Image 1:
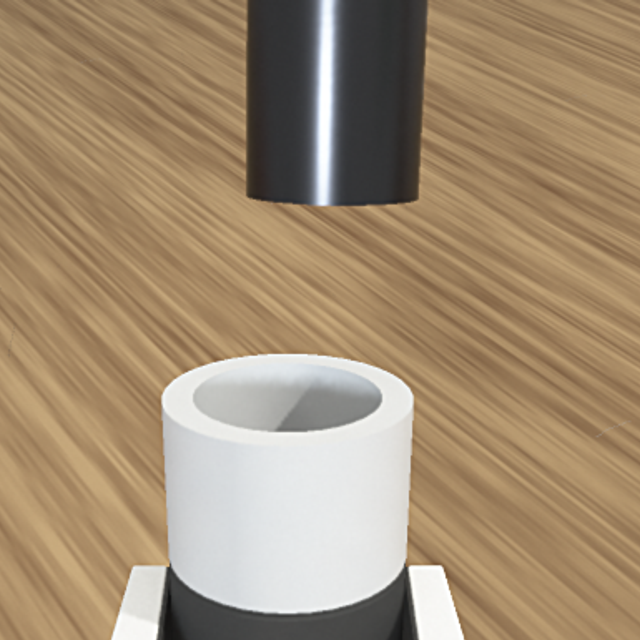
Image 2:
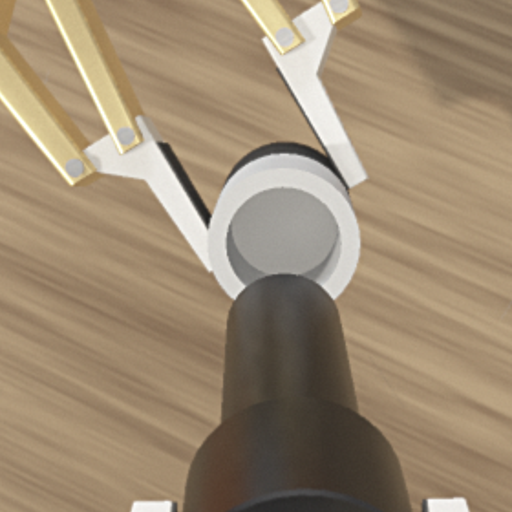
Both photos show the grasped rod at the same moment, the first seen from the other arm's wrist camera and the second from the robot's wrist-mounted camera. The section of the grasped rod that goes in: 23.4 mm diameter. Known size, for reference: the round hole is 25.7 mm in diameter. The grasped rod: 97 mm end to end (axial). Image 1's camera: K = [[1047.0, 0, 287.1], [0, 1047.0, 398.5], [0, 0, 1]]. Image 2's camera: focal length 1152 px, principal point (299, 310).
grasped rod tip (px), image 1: (332, 196)
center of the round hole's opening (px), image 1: (287, 394)
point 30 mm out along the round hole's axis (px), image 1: (287, 170)
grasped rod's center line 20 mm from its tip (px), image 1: (336, 41)
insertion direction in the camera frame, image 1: [0.00, 0.93, 0.37]
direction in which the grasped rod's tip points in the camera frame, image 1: [-0.01, 0.96, 0.28]
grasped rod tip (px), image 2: (283, 327)
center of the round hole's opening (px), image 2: (283, 244)
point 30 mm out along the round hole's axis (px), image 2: (282, 276)
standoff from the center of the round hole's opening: 24.8 mm
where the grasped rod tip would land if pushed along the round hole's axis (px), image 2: (284, 296)
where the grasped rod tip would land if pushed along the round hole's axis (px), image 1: (329, 368)
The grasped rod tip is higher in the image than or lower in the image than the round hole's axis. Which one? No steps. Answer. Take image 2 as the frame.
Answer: lower
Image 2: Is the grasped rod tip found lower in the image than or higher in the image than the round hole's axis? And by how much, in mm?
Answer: lower, 12.0 mm
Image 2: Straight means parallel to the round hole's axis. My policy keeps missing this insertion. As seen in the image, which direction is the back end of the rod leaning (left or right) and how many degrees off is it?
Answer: Right, 1.9 degrees
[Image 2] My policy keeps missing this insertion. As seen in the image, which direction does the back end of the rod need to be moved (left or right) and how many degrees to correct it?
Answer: Left, 1.9 degrees
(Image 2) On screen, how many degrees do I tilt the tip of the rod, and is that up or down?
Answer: 4.8°, down
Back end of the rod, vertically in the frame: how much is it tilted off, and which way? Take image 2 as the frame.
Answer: 4.8°, down
